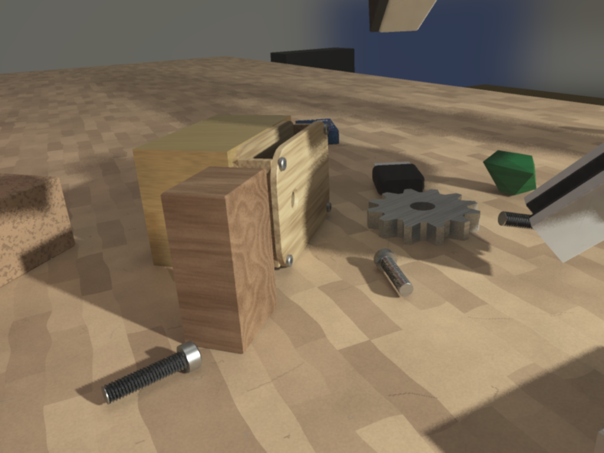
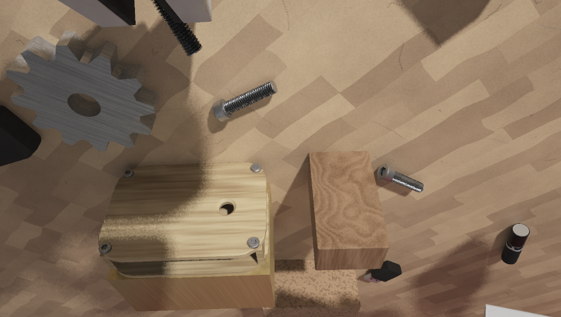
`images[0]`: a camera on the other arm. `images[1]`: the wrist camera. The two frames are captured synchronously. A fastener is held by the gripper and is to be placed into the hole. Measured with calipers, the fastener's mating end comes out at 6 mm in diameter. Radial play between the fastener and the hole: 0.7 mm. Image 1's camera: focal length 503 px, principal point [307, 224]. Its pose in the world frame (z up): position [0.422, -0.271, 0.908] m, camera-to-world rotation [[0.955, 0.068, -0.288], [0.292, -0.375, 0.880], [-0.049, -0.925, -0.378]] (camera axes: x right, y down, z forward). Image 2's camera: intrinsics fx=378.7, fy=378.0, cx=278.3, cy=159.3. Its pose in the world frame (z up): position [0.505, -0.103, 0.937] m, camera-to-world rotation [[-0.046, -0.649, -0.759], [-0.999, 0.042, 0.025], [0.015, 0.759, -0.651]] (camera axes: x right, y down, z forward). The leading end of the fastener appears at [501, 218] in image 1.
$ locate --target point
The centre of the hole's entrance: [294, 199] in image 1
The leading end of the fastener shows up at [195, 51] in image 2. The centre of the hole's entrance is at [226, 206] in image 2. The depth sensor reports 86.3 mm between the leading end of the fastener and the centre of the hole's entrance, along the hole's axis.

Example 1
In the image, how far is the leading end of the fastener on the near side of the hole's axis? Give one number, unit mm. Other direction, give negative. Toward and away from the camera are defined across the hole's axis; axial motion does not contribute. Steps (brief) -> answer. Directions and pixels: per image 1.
Image 1: tip at [501, 218], hole at [294, 199]
Image 2: tip at [195, 51], hole at [226, 206]
Let g be the gap along the axis, d the offset away from image 1's camera, and s the offset downward in image 1
s ≈ 2.8 mm
In image 1 it looks 81.2 mm out along the axis: 0.95 g + 0.32 d = 81.2
In image 2 it looks 3.5 mm across the axis (right is positive): -0.79 d + 0.61 s = 3.5
Solving: g = 86.2 mm, d = -2.3 mm
Answer: 2.3
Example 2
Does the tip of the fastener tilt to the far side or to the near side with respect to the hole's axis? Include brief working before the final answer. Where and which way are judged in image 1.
If it were straight, the fastener would be seen about 94° from end-on
It's seen about 122° from end-on
Its tail end leans 122 - 94 = 28° to the far side, so its tip points to the near side
Answer: near side
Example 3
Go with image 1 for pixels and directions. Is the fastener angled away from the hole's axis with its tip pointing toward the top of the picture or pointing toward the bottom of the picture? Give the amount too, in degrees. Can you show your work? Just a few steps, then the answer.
Tip at [501, 218]
10 mm back along its center line: [524, 221]
If it were straight, that would be at [529, 220]
The difference has a component of 1.6 px toward the bottom of the picture
At about 2.56 px/mm, that's 1.6 / 2.56 = 0.6 mm
Its tail end leans asin(0.6 / 10) = 3° that way, so its tip points toward the top of the picture
Answer: up, 3°
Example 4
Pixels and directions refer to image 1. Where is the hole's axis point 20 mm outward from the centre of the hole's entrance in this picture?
[338, 202]
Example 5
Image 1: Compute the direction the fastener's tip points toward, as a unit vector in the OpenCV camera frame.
[-0.97, -0.11, -0.20]
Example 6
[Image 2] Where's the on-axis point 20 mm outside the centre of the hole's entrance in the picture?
[219, 182]
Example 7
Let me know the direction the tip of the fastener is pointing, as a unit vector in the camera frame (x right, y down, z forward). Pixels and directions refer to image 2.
[0.46, 0.72, 0.51]
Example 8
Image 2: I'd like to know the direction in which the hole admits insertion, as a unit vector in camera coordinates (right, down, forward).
[0.05, 0.65, 0.76]
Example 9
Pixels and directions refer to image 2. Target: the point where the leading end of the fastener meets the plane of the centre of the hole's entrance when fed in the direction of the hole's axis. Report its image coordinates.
[232, 203]
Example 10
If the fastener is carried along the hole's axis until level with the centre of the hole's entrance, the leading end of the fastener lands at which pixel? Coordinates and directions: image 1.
[292, 205]
